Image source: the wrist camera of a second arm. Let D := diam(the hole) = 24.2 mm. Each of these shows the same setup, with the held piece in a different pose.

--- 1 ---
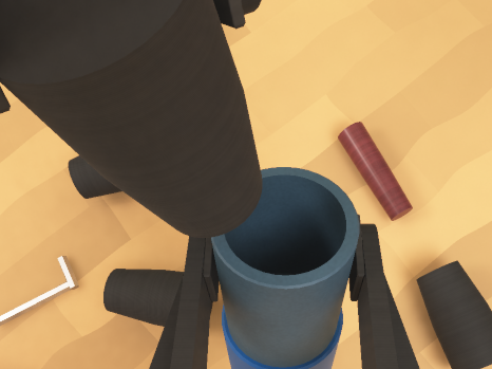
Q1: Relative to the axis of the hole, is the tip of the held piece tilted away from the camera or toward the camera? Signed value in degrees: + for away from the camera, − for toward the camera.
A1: 8
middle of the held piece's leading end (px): [211, 189]

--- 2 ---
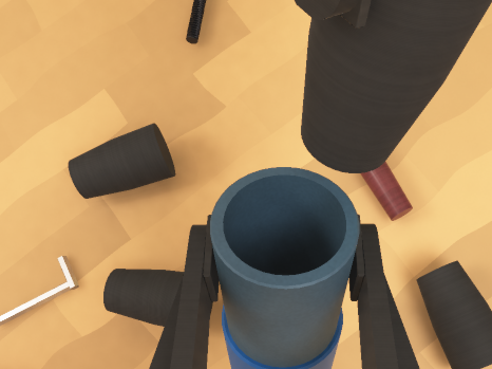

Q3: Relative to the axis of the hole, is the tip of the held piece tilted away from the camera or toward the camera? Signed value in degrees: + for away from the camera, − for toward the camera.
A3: 2
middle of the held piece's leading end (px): [346, 136]
